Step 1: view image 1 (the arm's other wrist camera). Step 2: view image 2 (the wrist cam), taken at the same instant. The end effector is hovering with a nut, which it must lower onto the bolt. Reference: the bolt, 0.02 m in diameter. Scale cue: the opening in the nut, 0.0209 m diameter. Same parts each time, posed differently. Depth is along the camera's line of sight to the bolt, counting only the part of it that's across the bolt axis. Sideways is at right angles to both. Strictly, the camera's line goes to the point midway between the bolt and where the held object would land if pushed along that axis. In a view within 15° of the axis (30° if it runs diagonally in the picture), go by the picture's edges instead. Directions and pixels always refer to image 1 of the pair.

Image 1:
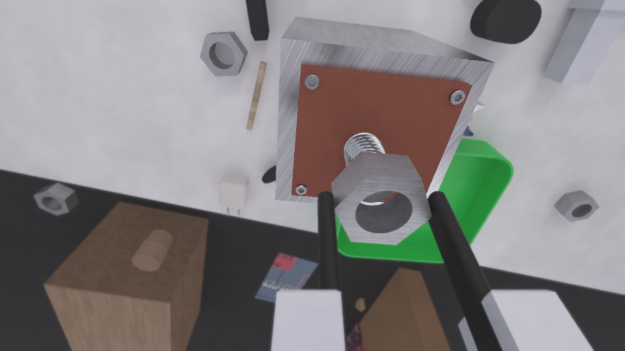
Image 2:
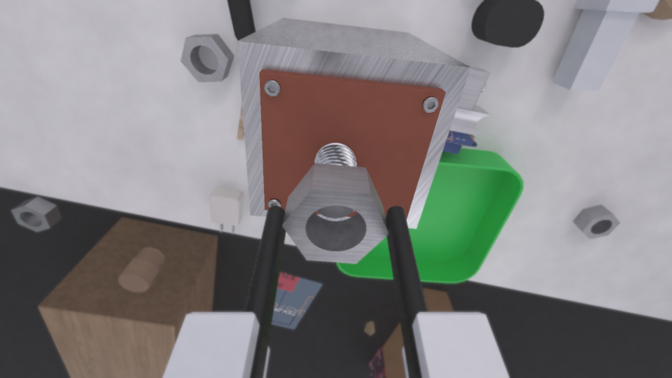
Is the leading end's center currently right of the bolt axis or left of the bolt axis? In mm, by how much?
0.2 mm right

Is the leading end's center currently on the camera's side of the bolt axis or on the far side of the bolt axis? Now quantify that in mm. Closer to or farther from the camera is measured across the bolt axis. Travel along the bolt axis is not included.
0.1 mm to the far side
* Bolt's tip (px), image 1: (374, 185)

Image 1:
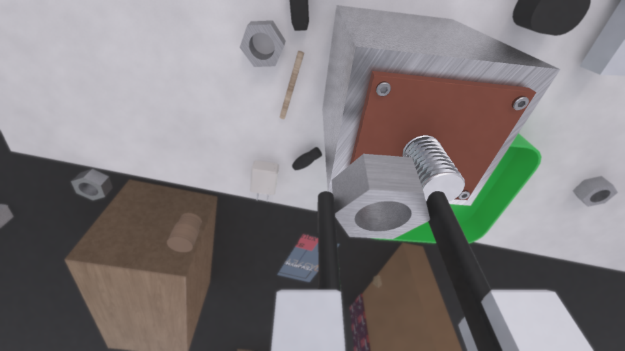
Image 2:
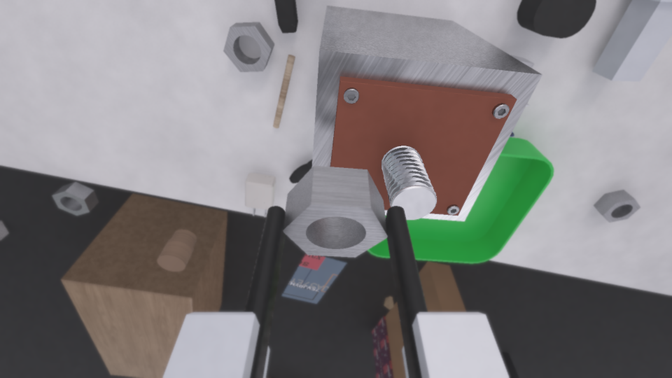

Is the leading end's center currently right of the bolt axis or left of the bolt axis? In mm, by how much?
24.2 mm left

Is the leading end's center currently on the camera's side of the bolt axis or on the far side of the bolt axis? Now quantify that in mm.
24.0 mm to the camera's side
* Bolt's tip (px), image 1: (442, 190)

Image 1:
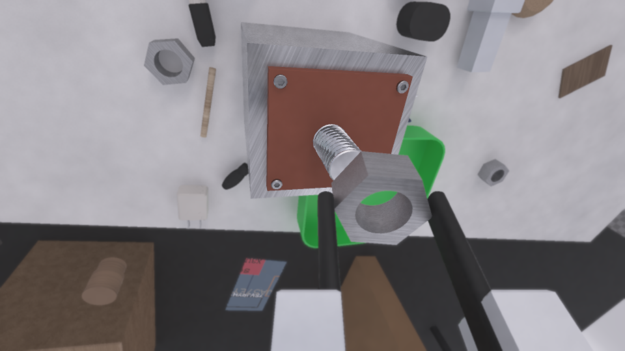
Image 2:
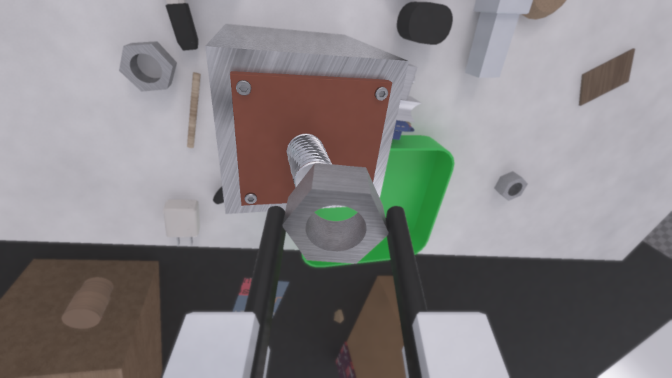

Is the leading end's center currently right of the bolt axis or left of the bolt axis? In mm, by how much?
4.9 mm right
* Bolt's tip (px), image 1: (348, 168)

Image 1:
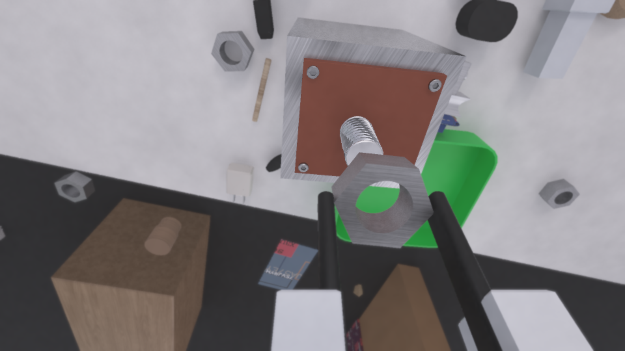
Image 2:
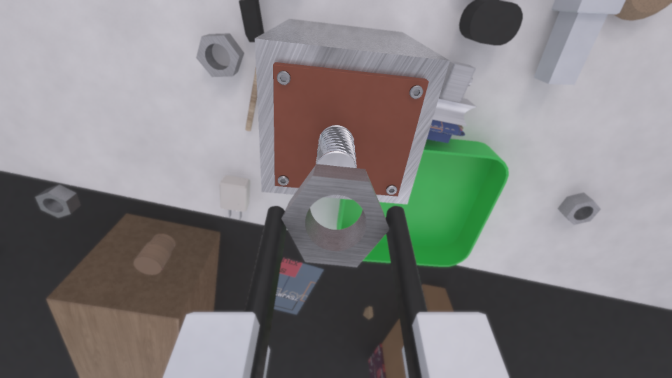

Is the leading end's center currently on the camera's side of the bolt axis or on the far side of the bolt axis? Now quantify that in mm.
0.1 mm to the far side
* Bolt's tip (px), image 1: (364, 157)

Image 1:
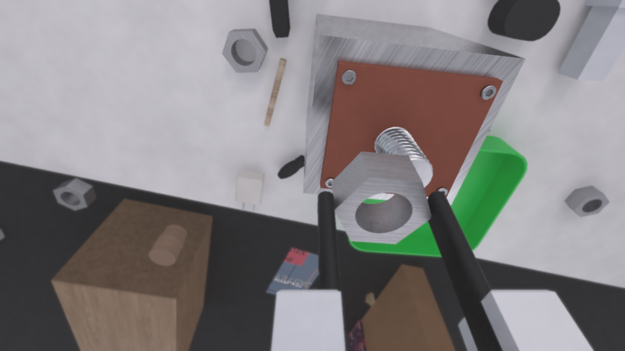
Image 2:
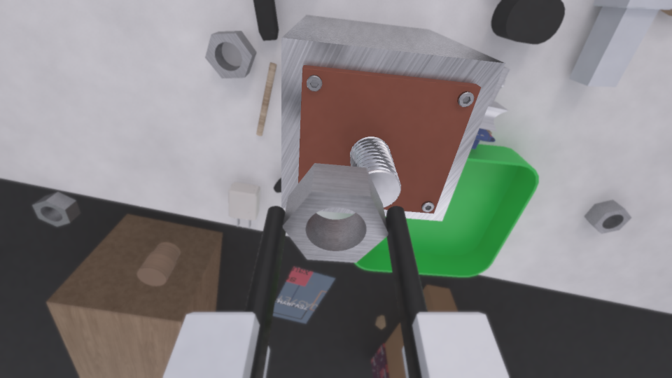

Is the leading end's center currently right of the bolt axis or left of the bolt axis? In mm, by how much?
15.0 mm left

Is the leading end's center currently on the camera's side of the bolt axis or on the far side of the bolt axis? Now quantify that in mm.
7.7 mm to the camera's side
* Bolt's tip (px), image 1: (410, 177)
